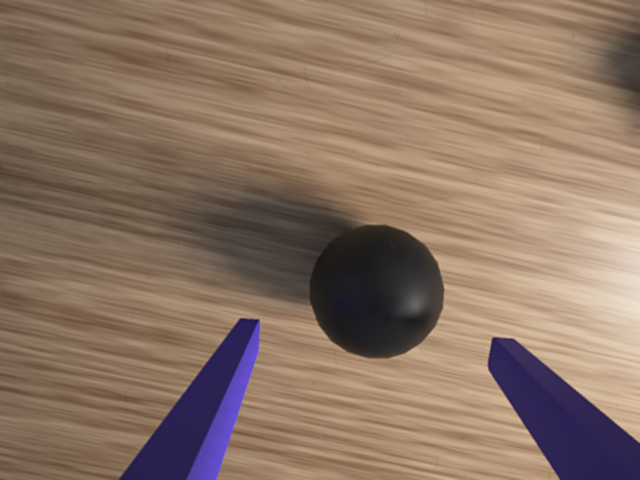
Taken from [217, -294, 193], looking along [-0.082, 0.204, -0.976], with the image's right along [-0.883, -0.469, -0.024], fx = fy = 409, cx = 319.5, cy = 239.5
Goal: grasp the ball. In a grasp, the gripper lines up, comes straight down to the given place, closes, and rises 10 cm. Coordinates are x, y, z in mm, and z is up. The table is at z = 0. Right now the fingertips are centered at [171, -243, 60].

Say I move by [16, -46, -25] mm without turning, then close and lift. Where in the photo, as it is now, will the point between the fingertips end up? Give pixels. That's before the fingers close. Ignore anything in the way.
[390, 197]

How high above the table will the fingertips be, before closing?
34 mm

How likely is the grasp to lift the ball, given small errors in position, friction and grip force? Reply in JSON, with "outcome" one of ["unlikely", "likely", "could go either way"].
{"outcome": "unlikely"}

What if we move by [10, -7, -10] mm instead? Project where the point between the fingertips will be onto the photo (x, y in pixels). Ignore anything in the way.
[357, 302]

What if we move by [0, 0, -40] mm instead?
[364, 301]

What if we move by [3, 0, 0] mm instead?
[366, 338]
